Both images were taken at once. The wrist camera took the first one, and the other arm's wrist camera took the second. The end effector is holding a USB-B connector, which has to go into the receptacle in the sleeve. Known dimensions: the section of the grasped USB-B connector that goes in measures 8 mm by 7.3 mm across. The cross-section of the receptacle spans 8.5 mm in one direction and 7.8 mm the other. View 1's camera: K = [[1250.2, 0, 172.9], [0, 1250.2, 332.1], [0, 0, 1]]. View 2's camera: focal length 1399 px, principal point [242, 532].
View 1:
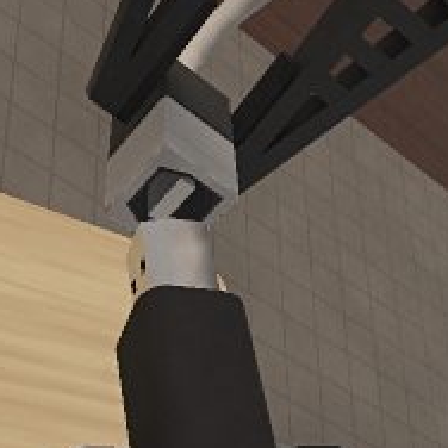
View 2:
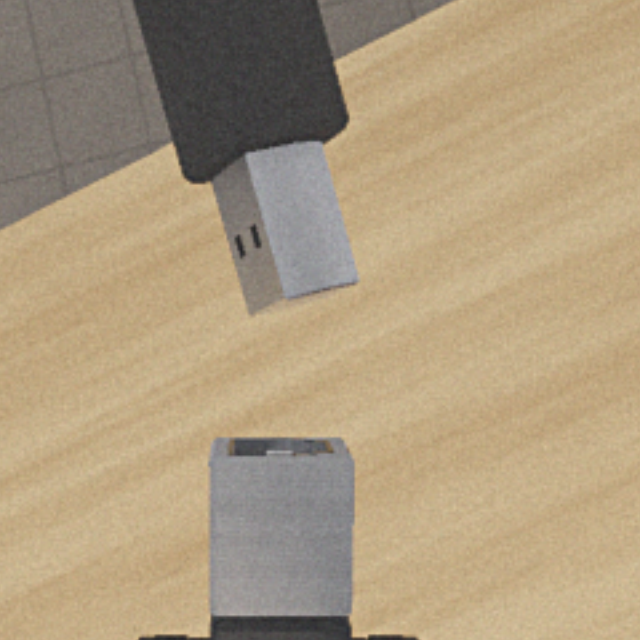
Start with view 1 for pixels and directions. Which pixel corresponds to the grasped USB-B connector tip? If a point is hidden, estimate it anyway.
[163, 241]
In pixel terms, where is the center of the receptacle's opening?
[171, 205]
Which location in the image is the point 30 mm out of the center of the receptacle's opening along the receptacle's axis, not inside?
[172, 351]
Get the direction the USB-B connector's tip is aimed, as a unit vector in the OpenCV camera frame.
[-0.14, -0.77, 0.62]
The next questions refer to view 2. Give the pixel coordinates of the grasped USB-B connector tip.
[307, 300]
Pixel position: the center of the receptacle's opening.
[280, 446]
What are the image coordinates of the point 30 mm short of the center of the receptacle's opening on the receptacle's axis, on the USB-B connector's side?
[282, 74]
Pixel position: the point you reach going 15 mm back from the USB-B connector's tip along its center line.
[256, 119]
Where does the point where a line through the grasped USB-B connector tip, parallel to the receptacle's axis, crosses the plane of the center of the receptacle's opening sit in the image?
[305, 449]
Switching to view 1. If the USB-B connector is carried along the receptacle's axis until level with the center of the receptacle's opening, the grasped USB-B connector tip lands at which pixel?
[163, 188]
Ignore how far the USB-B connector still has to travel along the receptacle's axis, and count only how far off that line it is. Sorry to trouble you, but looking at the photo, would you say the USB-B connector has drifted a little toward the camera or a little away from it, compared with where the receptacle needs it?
toward
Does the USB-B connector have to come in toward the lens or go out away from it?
out
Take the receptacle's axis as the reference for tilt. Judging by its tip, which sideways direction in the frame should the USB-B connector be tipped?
Right
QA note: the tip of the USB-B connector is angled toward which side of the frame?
Left
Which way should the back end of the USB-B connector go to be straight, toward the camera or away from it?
Toward the camera, by 16°.
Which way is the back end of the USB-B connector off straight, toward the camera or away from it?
Away from the camera, by 16°.
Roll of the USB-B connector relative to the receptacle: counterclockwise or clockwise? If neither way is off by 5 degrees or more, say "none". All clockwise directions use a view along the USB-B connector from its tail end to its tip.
counterclockwise
